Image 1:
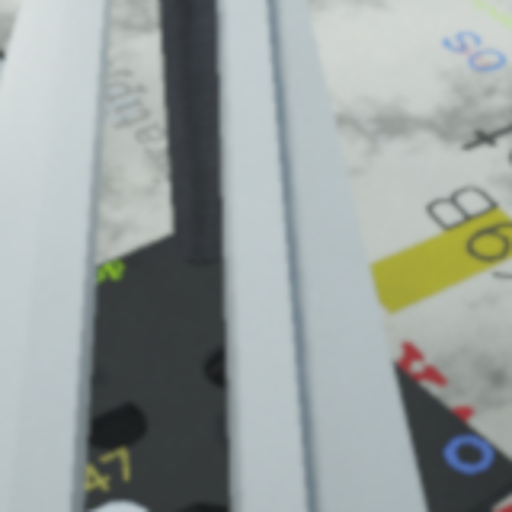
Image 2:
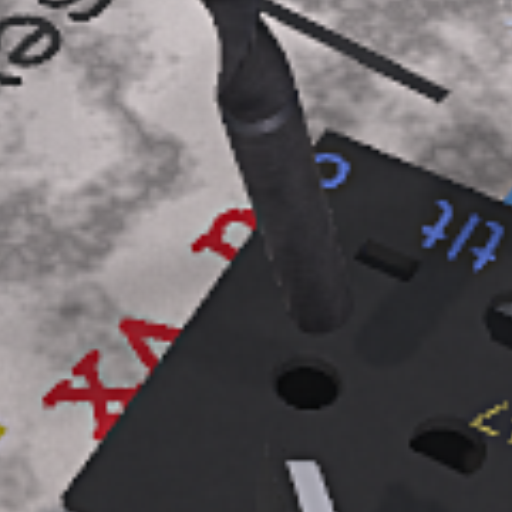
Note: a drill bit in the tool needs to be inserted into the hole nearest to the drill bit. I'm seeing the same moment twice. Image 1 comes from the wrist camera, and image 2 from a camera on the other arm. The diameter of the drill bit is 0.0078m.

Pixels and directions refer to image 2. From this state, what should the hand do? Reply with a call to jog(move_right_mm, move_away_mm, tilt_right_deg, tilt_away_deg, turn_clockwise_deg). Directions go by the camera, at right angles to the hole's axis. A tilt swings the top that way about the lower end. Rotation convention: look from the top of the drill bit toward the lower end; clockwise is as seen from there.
jog(-0.3, 4.0, 13, 9, 0)
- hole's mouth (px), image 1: (235, 365)
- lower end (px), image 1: (202, 253)
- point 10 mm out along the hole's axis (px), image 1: (231, 319)
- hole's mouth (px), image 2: (308, 380)
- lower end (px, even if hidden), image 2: (321, 309)
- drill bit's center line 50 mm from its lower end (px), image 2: (240, 43)
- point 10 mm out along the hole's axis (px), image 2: (315, 336)
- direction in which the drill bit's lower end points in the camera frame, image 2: [0.30, 0.40, 0.87]
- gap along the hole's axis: 21 mm
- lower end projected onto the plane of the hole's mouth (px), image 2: (306, 405)
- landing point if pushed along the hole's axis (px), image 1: (211, 356)
